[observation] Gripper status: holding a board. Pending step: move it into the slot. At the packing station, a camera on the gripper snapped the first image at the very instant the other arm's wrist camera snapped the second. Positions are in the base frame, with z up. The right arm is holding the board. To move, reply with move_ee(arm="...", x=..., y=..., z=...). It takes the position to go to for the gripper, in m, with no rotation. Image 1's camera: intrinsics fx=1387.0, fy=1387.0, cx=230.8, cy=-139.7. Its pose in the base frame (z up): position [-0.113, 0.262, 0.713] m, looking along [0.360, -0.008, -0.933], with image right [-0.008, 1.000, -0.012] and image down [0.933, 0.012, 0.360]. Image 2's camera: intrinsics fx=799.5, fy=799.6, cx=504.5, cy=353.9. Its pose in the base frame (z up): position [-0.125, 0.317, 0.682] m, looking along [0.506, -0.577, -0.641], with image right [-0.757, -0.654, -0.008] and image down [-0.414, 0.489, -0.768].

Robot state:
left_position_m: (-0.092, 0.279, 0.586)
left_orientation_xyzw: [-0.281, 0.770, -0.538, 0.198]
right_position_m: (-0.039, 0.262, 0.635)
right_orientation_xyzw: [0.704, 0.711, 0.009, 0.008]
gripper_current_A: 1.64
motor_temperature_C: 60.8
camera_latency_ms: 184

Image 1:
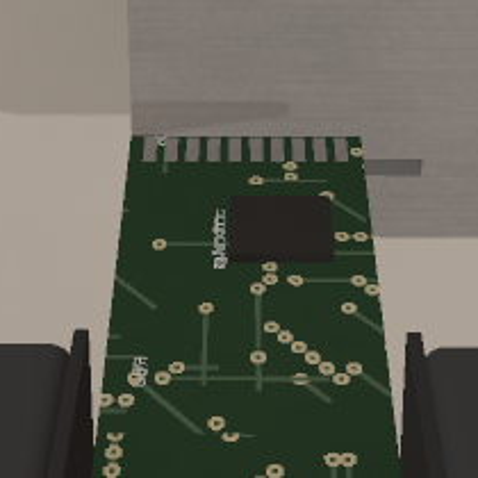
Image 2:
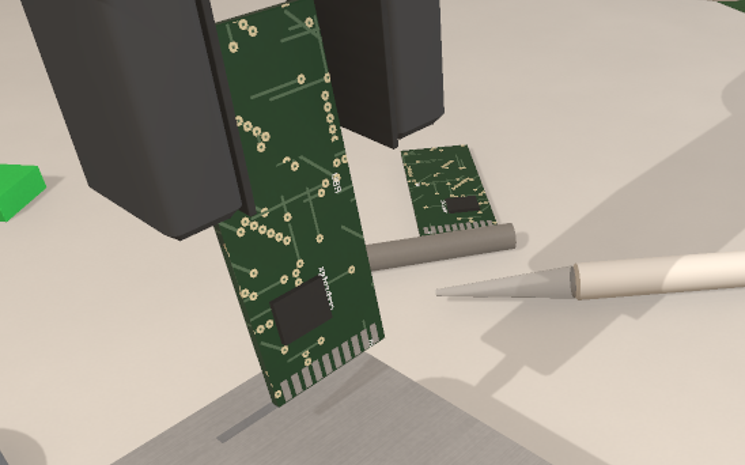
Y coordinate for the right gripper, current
0.262

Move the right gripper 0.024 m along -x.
move_ee(arm="right", x=-0.063, y=0.262, z=0.635)
